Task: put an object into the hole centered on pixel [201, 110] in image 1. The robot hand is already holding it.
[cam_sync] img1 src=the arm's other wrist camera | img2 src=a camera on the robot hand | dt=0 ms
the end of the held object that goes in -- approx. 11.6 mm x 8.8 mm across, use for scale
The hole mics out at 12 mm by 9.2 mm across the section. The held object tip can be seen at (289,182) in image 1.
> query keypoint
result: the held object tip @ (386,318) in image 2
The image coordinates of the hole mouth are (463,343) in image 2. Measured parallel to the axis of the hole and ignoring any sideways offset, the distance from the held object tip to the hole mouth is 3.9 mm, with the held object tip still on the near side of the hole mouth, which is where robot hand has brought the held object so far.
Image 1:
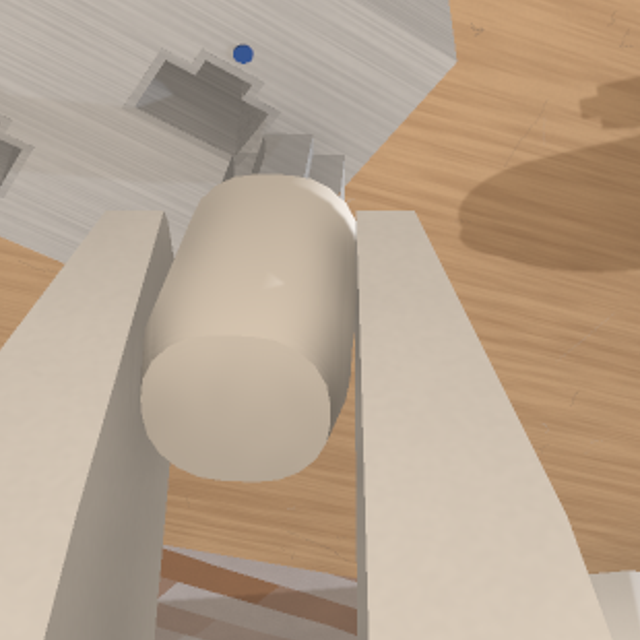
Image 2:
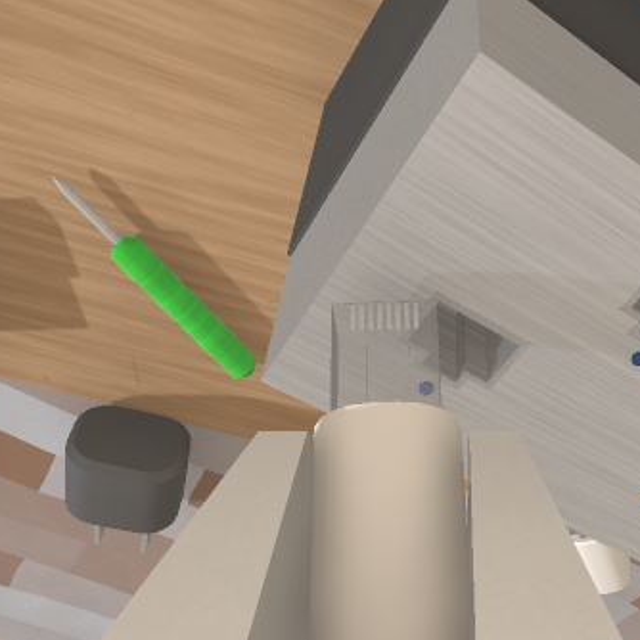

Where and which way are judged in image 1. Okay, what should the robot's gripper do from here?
Tilt the object's tail end 5° to the right and 18° away from the viewer, pivoting on its tip. Roll it 34° clockwise, as seen from its tail end. Move the object 9.8 mm to the left and 5.1 mm toward the viewer. Then push it straight in.
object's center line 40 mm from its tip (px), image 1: (238,398)
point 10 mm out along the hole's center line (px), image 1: (192,173)
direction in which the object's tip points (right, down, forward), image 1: [0.05, -0.45, 0.89]
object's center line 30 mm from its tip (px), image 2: (390,564)
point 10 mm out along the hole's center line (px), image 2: (464,395)
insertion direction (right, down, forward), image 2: [0.00, -0.71, 0.71]
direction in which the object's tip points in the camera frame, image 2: [-0.05, -0.89, 0.45]
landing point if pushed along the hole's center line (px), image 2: (387,298)
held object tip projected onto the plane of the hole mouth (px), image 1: (290,158)
